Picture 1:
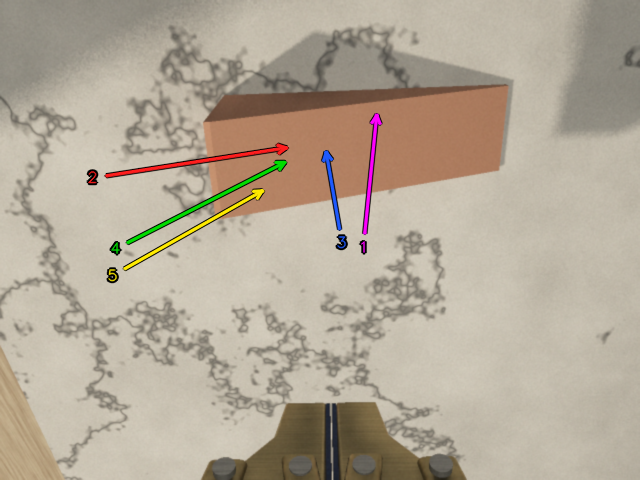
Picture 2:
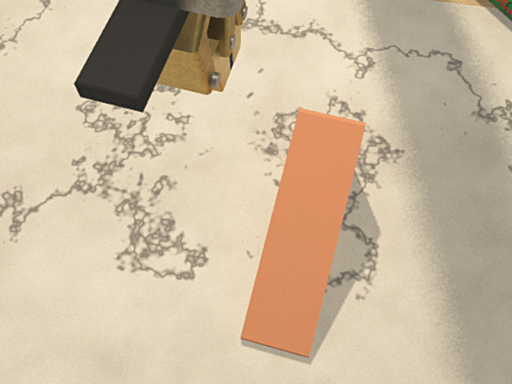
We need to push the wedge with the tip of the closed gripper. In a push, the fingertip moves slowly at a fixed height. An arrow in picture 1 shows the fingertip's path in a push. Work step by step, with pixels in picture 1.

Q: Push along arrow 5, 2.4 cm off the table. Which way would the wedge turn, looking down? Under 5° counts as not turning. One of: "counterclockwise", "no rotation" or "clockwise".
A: Center of mass: [325, 144]
Path: [124, 268] to [262, 190]
Looking along the push, its line passes 0.1 cm right of the center of mass.
The fingertip meets that side 57° from head-on, so it slides along it, and the force ends up left of the center of mass.
That turns it clockwise.
Answer: clockwise
